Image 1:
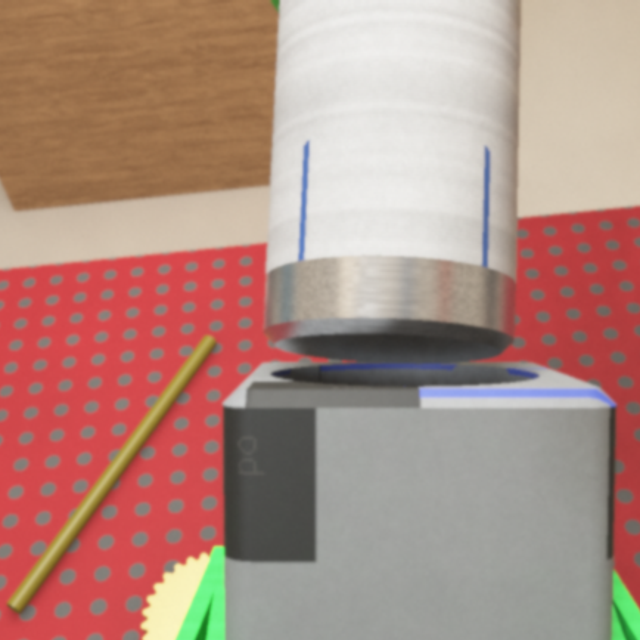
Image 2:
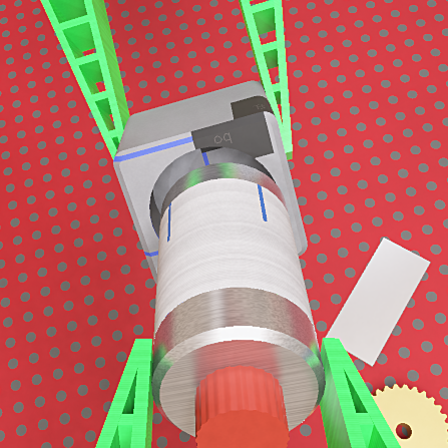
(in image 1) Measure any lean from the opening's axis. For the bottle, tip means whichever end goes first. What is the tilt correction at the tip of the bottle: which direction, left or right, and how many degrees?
Right, 2°

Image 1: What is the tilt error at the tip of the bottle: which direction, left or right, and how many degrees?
Left, 2°

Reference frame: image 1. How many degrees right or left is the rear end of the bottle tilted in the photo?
2° right.

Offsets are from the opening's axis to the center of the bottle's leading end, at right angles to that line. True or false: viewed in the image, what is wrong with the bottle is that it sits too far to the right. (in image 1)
False

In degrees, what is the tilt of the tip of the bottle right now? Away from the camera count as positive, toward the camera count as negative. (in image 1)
-11°

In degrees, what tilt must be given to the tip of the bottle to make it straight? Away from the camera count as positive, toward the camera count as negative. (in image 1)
+11°

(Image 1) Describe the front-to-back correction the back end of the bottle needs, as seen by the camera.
Leaning toward the camera
